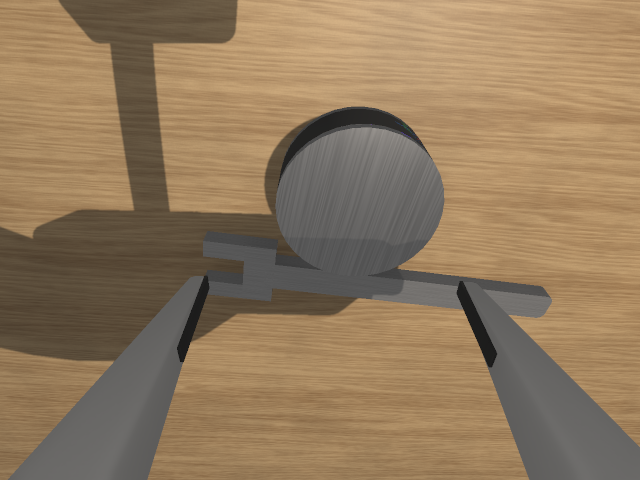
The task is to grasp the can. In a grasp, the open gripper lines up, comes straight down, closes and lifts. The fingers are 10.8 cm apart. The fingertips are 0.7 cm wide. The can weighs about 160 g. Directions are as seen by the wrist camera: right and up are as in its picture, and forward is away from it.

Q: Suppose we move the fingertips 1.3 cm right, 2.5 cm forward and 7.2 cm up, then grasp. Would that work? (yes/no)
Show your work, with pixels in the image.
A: Open fingertips: [248, 130] and [466, 136]
Their height above the table: 1.8 cm
Way in: clear.
The fingers overlap it by 1.7 cm from their tips.
They meet a corner or a slope.
That's too steep for friction to hold.
Answer: no
